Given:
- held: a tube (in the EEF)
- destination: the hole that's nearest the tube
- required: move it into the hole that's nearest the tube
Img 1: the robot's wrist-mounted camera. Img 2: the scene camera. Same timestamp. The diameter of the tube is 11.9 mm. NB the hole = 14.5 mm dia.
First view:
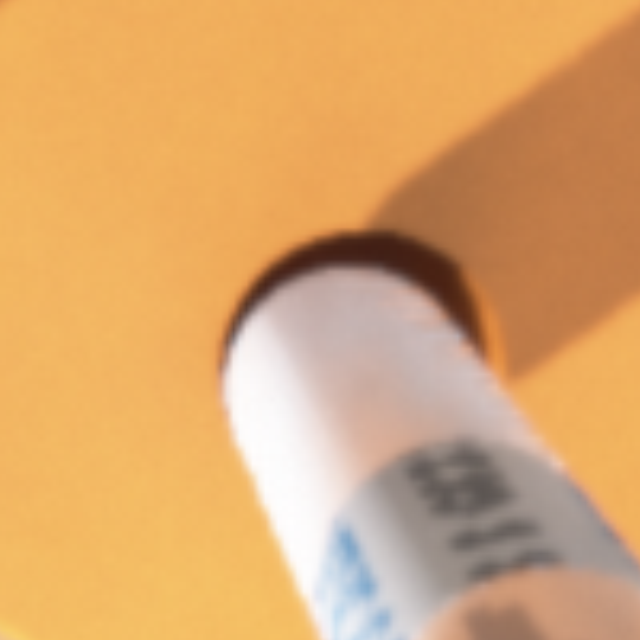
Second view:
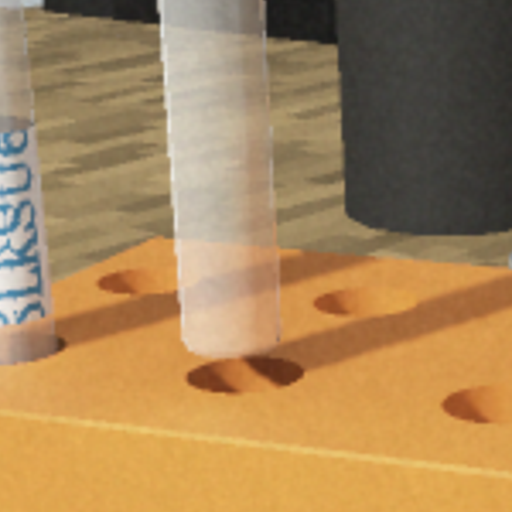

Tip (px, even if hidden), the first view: (345, 383)
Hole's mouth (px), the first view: (362, 370)
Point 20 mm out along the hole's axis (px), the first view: (405, 441)
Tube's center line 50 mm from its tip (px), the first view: (474, 601)
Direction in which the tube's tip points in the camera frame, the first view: [0.04, -0.15, 0.99]
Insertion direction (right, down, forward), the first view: [0.05, -0.14, 0.99]
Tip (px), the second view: (232, 344)
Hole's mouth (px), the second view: (245, 374)
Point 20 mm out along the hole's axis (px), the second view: (234, 214)
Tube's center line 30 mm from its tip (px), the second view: (217, 98)
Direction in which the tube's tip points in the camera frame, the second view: [0.00, 0.94, 0.34]
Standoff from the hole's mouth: 3.9 mm
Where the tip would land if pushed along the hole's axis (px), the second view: (234, 375)
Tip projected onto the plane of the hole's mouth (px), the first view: (337, 370)
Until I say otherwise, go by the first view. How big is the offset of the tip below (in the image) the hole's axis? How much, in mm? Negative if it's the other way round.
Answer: 0.0
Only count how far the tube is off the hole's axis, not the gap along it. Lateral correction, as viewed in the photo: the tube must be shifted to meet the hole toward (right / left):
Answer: Right
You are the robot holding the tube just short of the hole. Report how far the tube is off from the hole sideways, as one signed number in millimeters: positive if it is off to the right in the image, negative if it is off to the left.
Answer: -1.2 mm
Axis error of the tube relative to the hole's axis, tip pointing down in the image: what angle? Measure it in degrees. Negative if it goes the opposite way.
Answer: 0
